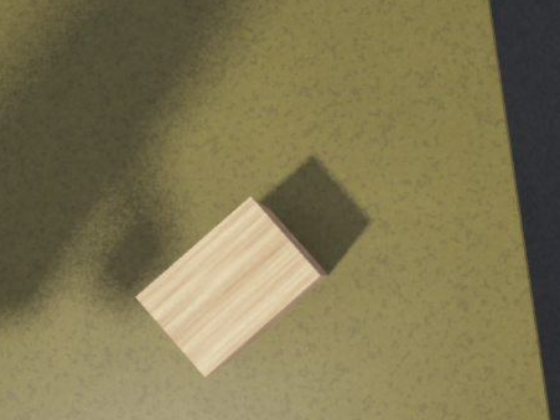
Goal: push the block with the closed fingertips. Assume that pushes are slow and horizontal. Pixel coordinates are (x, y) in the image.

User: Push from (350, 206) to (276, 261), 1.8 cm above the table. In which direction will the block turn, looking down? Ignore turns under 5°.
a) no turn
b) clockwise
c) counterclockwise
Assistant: a
